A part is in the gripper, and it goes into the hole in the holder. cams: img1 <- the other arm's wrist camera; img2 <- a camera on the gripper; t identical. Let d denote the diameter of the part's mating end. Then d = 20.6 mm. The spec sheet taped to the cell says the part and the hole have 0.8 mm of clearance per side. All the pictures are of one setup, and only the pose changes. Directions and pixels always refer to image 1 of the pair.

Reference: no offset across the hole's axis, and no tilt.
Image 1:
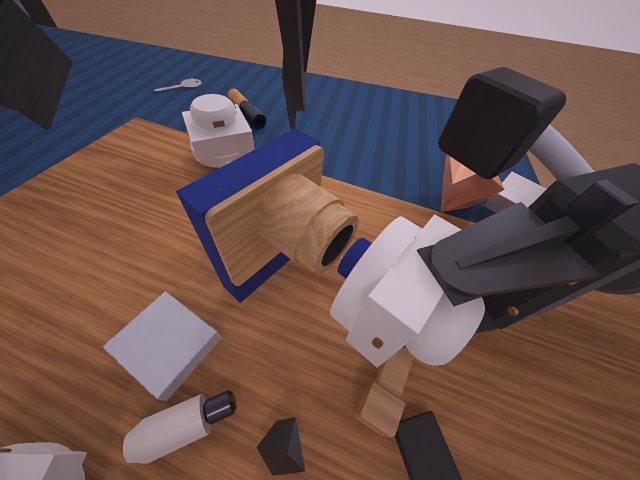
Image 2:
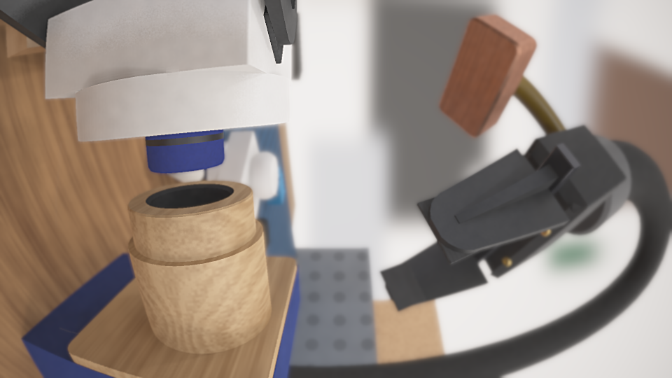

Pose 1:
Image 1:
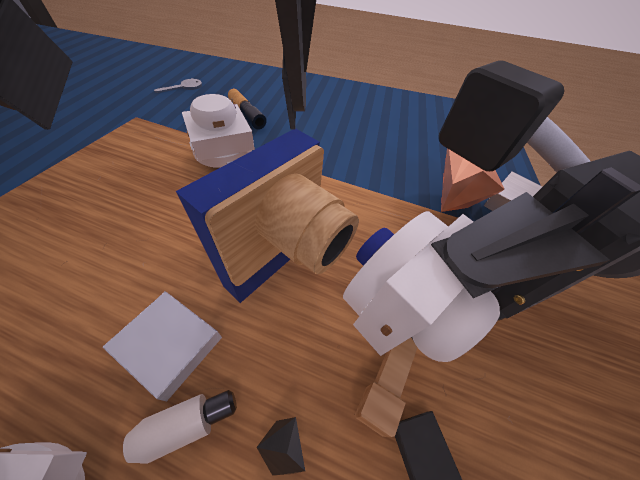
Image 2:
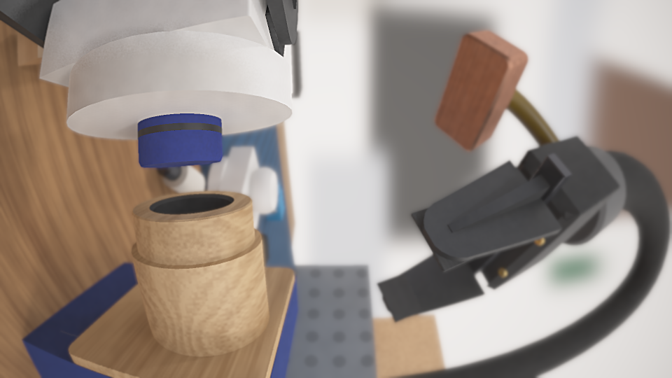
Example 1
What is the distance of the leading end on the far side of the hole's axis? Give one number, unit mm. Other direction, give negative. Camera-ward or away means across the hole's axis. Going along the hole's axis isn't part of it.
3.4
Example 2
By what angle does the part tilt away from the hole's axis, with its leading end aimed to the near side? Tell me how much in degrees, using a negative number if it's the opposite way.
-2
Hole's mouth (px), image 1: (337, 245)
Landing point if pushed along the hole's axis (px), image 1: (351, 229)

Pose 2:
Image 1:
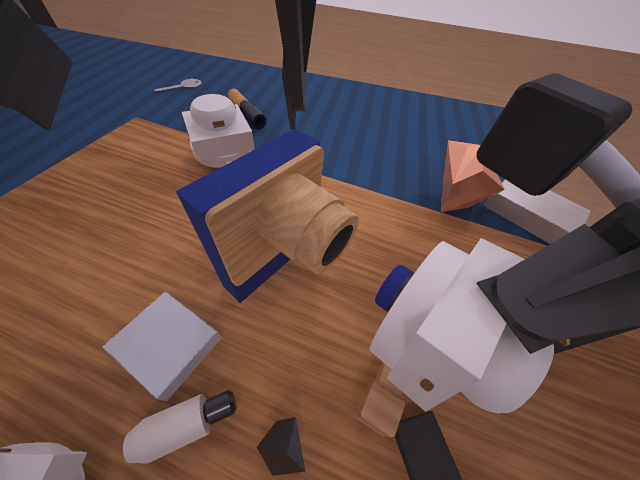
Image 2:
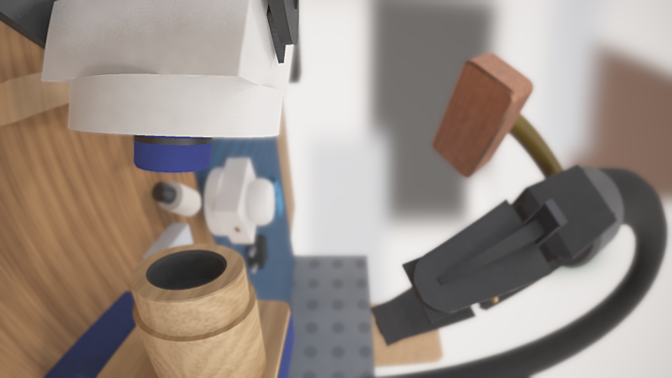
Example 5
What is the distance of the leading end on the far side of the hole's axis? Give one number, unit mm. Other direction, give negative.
-0.4
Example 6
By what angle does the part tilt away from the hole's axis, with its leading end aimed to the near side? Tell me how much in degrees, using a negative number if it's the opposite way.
-7
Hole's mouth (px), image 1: (337, 245)
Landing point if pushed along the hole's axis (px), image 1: (336, 246)

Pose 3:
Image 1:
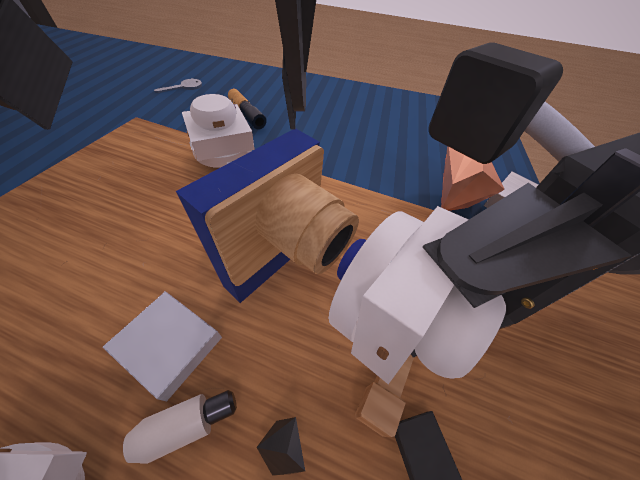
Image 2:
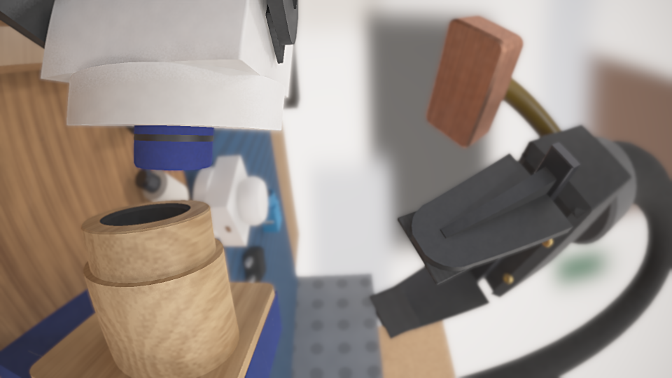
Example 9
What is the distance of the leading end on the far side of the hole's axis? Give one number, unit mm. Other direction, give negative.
-8.6
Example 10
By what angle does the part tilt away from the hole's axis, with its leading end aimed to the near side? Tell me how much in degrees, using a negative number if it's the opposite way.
-6
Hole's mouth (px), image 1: (337, 245)
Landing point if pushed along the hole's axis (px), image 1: (331, 244)
